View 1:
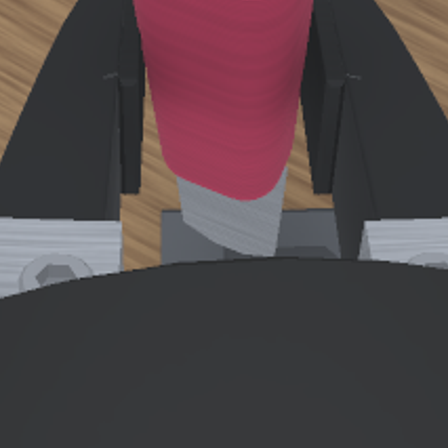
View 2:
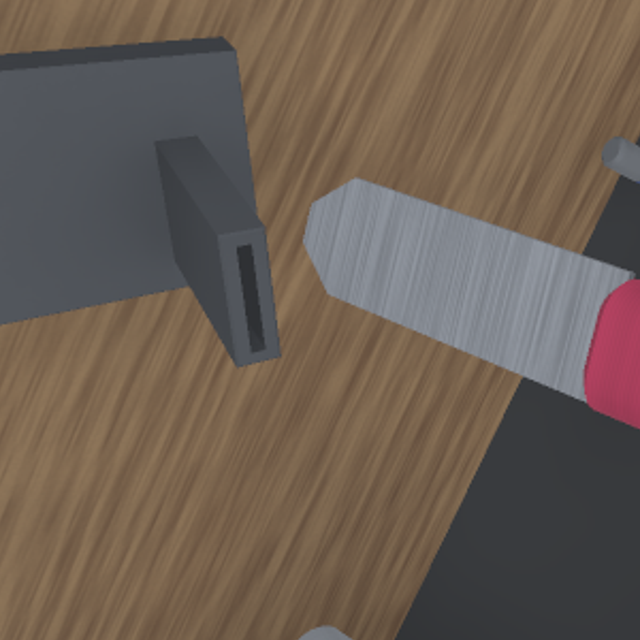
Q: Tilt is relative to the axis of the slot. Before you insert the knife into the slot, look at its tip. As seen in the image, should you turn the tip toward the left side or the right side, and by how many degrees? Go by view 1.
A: The left side, 3 degrees

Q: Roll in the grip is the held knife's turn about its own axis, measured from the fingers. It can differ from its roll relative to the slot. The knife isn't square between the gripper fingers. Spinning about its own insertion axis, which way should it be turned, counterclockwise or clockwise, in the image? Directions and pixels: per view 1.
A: counterclockwise

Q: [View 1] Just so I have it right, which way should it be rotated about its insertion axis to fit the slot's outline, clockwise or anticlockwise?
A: Anticlockwise

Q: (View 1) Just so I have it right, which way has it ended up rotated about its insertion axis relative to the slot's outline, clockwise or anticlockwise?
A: Clockwise

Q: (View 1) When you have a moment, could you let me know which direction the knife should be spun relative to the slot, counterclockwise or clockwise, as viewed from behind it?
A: Counterclockwise

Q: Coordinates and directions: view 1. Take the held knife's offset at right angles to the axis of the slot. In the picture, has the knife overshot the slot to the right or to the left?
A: It has overshot to the left.

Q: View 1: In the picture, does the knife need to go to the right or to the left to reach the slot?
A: It needs to go to the right.

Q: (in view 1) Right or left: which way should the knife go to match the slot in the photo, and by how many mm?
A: Right, 12.7 mm

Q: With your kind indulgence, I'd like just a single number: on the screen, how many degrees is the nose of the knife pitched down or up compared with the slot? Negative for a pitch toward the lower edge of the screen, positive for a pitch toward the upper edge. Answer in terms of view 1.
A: -21°

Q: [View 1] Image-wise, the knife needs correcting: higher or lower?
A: Lower
